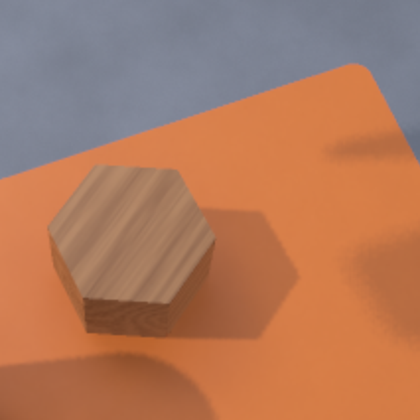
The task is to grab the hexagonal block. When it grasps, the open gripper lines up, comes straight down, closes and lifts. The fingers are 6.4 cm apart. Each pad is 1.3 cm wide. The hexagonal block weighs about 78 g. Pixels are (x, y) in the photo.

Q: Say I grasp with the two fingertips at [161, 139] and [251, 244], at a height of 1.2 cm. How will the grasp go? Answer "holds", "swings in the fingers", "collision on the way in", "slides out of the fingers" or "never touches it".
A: never touches it
